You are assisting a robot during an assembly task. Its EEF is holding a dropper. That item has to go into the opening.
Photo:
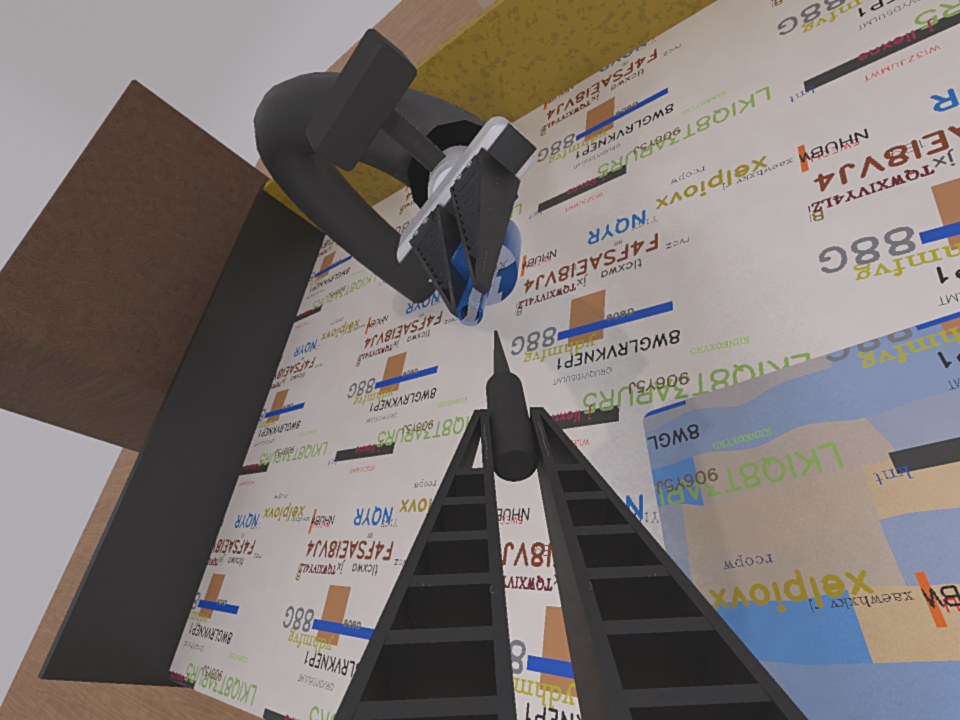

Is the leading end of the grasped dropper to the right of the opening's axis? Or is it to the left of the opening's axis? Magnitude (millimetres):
10 mm right
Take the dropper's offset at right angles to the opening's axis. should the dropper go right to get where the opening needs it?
no
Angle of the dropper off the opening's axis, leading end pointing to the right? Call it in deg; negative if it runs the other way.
-7
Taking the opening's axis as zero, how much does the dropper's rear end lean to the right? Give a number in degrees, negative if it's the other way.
+7
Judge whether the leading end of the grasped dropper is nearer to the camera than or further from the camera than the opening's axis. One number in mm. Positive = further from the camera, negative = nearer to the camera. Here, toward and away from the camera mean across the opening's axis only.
0
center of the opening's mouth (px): (469, 313)
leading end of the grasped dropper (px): (495, 331)
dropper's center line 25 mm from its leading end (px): (500, 363)
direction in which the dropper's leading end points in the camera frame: [-0.03, -0.42, 0.91]
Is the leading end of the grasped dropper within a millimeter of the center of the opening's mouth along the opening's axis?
no
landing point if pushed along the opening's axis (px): (497, 321)
